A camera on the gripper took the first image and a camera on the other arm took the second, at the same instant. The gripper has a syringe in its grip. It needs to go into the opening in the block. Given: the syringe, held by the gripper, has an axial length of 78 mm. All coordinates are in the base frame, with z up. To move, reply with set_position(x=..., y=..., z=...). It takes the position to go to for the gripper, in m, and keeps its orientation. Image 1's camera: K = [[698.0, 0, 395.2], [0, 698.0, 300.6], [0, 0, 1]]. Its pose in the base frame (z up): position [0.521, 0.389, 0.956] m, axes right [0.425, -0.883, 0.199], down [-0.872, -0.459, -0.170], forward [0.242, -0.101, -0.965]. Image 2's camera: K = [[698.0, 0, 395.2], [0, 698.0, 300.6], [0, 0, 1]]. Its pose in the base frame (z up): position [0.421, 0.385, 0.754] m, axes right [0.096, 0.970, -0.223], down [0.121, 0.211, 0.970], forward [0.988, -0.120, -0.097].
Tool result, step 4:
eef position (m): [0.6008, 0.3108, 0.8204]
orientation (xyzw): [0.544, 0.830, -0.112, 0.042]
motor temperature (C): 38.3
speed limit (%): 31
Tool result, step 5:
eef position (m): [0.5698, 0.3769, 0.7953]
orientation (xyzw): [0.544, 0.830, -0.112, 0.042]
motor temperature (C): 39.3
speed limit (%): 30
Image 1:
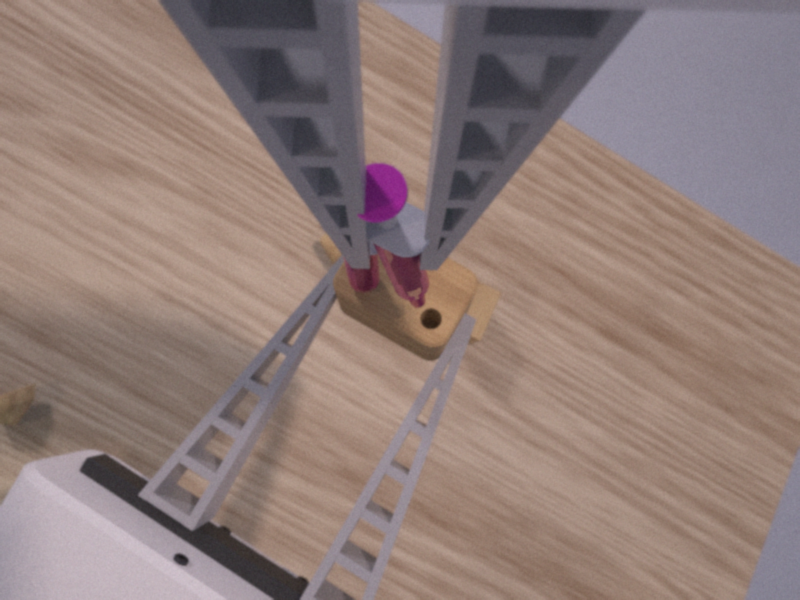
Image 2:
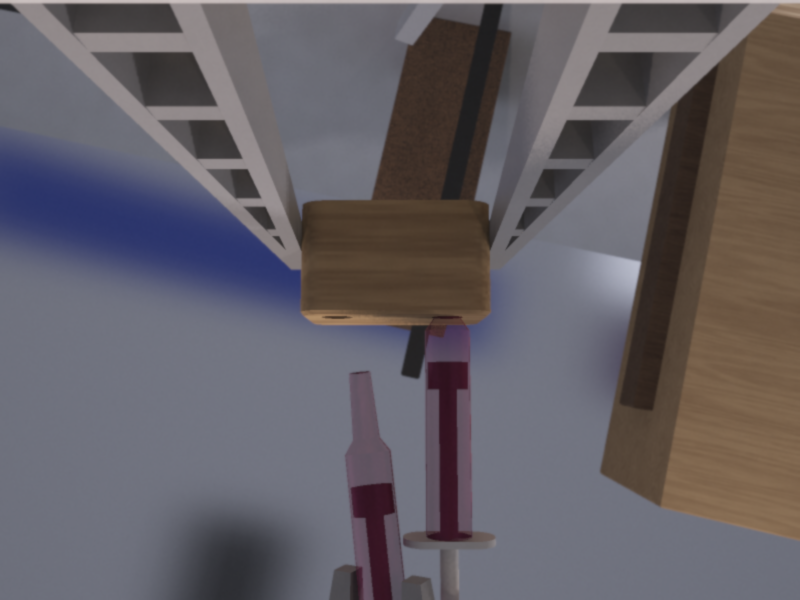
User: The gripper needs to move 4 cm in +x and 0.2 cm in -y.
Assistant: set_position(x=0.6098, y=0.3749, z=0.7953)
